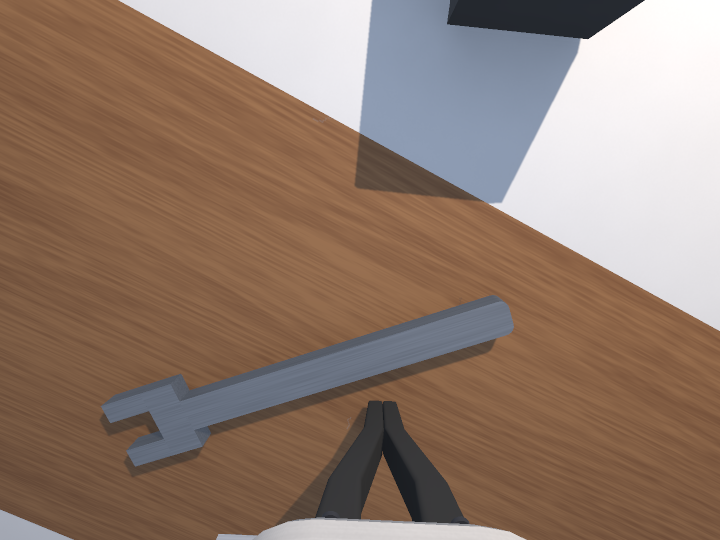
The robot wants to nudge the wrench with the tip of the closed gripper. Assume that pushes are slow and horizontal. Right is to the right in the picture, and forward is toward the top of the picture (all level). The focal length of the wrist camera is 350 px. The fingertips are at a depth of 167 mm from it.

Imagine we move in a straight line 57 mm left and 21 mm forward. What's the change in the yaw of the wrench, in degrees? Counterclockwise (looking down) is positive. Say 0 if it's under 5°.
0
